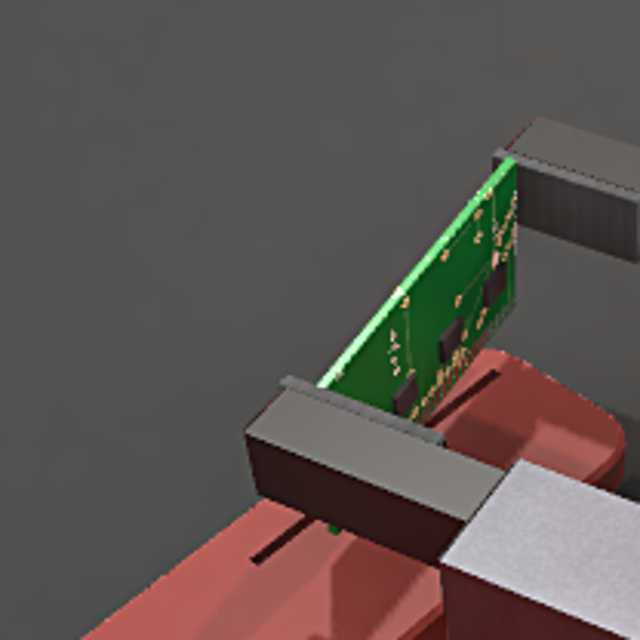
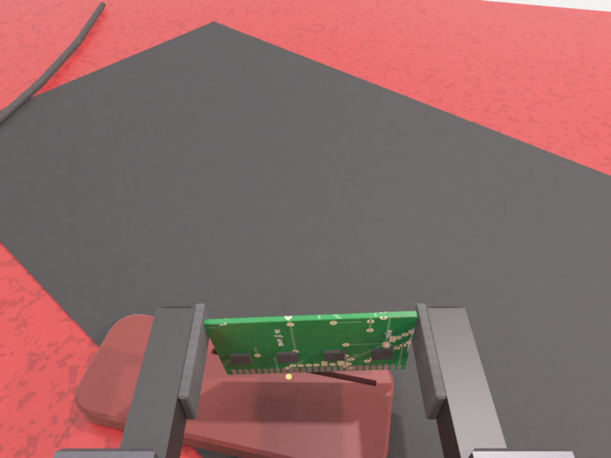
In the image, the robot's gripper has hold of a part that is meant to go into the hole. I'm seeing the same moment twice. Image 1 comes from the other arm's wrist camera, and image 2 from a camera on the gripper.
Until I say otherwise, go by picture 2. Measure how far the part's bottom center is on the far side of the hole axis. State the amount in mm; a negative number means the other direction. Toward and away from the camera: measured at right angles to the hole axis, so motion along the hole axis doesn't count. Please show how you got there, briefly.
Picture 2: bottom at (315, 369), hole at (291, 366)
Picture 1: bottom at (426, 414), hole at (380, 462)
Let g be the gap along the axis, d the offset away from picture 2's camera, and s the offset to the right in picture 2
s ≈ 7.8 mm
In picture 2 it looks -1.5 mm out along the axis: 0.47 g + 0.88 d - 0.05 s = -1.5
In picture 1 it looks 7.0 mm out along the axis: 0.69 g + 0.43 d + 0.58 s = 7.0
Solving: g = 6.6 mm, d = -4.8 mm
Answer: -4.8

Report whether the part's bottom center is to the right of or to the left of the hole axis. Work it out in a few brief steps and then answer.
Bottom at (315, 369), hole at (291, 366)
Gap along the axis ≈ 6.6 mm
Pushed straight in, it lands at (315, 379)
Its miss has a component of 23.3 px to the right
Scale that way ≈ 3.0 px/mm
Offset = 23.3 / 3.0 = 7.8 mm
Answer: Right

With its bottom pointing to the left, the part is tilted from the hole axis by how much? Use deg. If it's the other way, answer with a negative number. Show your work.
Bottom at (315, 369)
30 mm back along its center line: (309, 324)
If it were straight, that would be at (315, 317)
The difference has a component of 6.5 px to the left
At about 3.67 px/mm, that's 6.5 / 3.67 = 1.8 mm
Its upper end leans asin(1.8 / 30) = 3° that way, so its bottom points to the right
Answer: -3

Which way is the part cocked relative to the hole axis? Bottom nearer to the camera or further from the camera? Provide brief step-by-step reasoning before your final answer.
If it were straight, the part would be seen about 27° from end-on
It's seen about 23° from end-on
Its upper end leans 27 - 23 = 4° nearer to the camera, so its bottom points further from the camera
Answer: Further

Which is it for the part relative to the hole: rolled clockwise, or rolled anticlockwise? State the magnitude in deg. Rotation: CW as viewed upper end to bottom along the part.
12° anticlockwise

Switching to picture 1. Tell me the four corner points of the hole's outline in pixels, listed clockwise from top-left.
(250, 558), (491, 370), (500, 375), (259, 564)

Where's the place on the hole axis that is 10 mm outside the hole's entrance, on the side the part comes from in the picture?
(375, 420)

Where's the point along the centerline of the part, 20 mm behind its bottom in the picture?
(421, 332)

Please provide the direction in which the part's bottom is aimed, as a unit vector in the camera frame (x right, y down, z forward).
[-0.02, 0.59, 0.81]

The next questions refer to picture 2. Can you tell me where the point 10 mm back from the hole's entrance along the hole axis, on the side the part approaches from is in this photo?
(290, 351)

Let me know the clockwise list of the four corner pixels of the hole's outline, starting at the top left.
(213, 348), (375, 380), (374, 386), (211, 353)

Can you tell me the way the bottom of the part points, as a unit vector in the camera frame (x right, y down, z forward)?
[0.07, 0.64, 0.77]

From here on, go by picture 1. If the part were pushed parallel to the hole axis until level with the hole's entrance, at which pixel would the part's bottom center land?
(429, 442)
